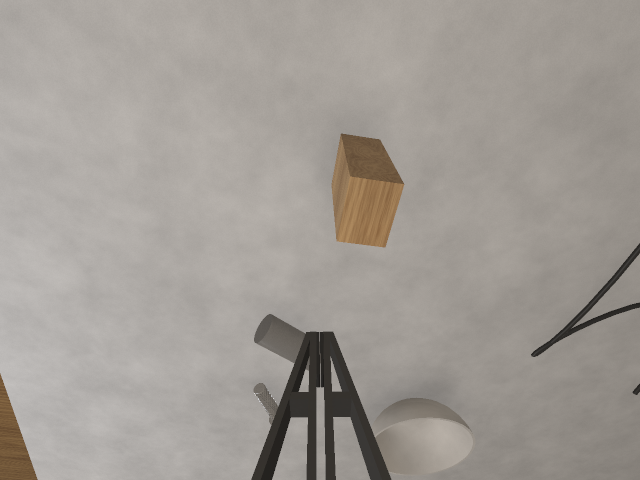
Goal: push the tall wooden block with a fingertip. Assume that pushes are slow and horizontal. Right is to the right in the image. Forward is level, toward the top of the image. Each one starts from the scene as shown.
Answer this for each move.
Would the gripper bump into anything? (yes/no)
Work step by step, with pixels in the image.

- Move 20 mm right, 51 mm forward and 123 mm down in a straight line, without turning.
Path of the gripper's tip: [319, 338] to [351, 128]
Height above the table: 190 mm to 67 mm
Nothing is in the way.
Answer: no

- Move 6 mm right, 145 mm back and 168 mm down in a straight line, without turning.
Path of the gripper's tip: [319, 338] to [324, 311]
Height above the table: 190 mm to 22 mm
Nothing is in the way.
Answer: no
